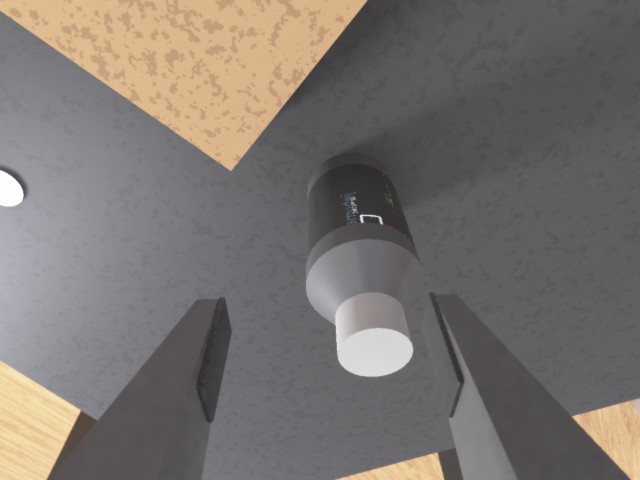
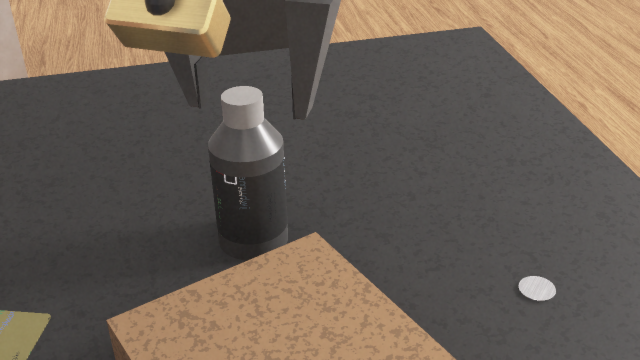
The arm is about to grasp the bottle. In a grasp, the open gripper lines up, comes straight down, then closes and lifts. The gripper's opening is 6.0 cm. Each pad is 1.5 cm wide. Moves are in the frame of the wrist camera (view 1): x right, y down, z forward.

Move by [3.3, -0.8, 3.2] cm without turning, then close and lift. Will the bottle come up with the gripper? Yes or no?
No

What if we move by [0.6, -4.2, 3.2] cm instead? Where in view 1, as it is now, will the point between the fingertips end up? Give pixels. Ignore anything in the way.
[340, 189]

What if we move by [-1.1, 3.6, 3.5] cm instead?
[297, 388]
